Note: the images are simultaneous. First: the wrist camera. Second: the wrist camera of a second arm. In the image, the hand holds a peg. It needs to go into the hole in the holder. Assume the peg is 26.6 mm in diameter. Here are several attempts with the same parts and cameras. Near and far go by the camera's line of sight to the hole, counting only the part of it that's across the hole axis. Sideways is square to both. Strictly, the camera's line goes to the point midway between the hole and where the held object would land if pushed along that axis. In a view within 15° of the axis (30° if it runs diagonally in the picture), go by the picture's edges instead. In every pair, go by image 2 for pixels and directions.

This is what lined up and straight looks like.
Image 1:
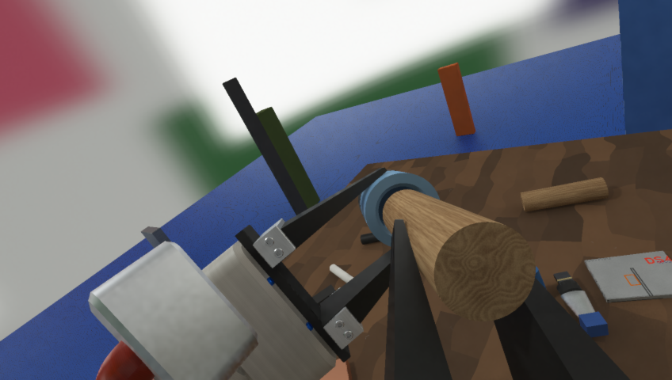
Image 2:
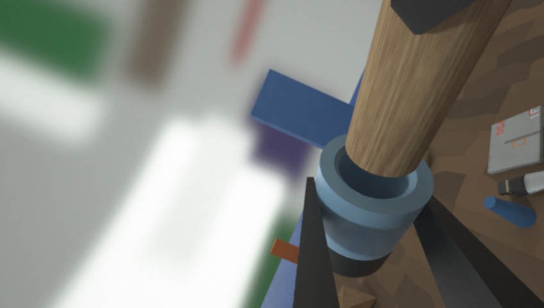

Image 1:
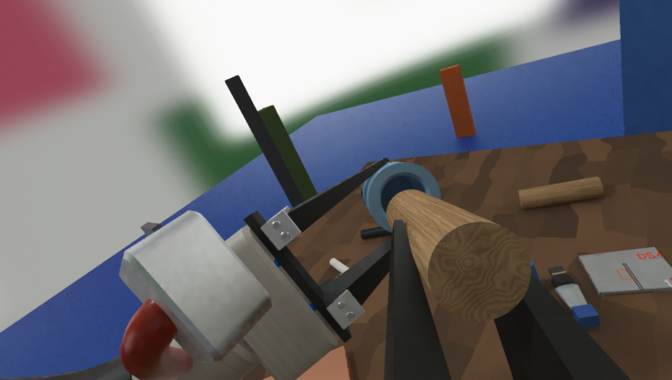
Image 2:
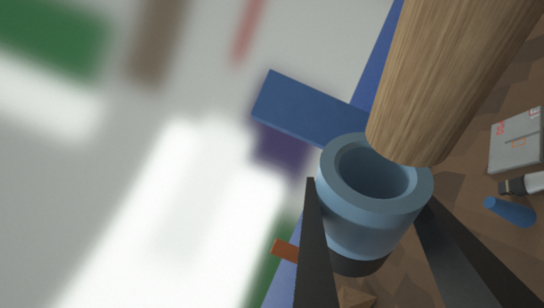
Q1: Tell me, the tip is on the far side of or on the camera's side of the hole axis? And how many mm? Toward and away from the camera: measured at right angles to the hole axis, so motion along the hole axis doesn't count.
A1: 1 mm to the camera's side
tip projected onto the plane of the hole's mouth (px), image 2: (388, 175)
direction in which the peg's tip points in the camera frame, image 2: [0.02, 0.69, 0.72]

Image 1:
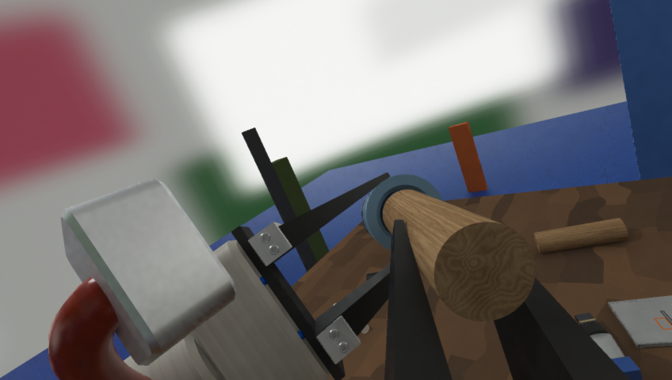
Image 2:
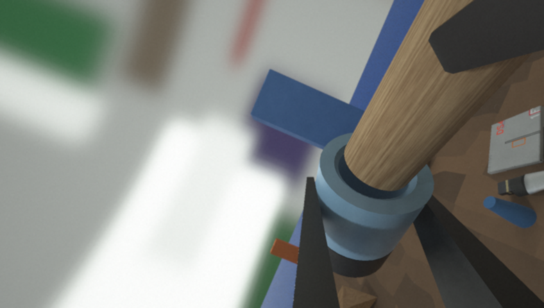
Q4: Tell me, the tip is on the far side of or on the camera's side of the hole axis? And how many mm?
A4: 0 mm
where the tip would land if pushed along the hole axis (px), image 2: (375, 167)
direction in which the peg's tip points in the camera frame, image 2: [-0.16, 0.65, 0.74]

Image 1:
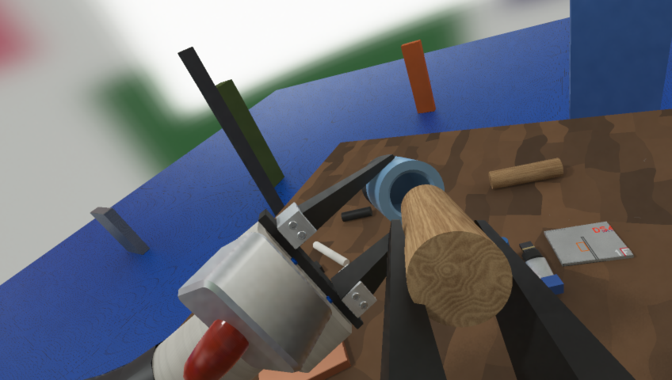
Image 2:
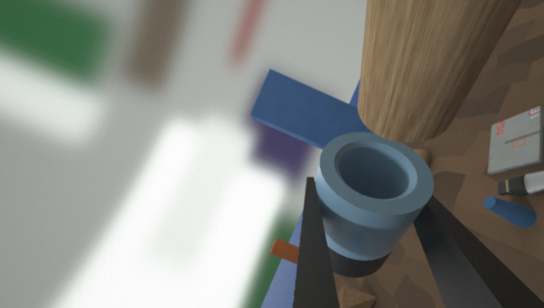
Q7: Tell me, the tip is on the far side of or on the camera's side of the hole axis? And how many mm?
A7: 4 mm to the camera's side
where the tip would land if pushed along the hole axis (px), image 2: (374, 175)
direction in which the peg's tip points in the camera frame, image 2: [0.20, 0.53, 0.83]

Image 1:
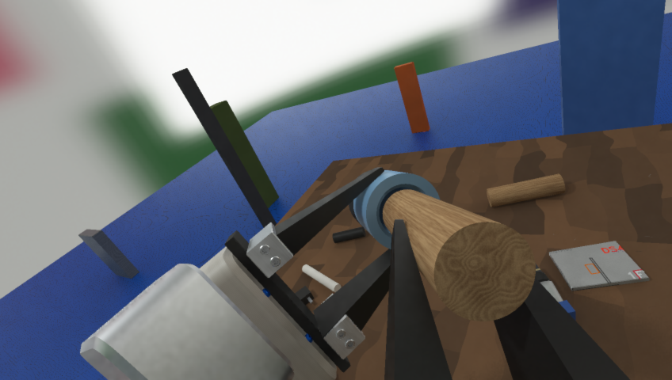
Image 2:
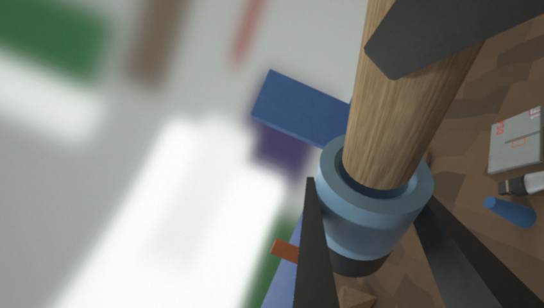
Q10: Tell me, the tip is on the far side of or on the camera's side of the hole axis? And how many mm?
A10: 0 mm
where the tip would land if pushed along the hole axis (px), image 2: (374, 167)
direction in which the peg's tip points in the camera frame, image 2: [0.09, 0.64, 0.76]
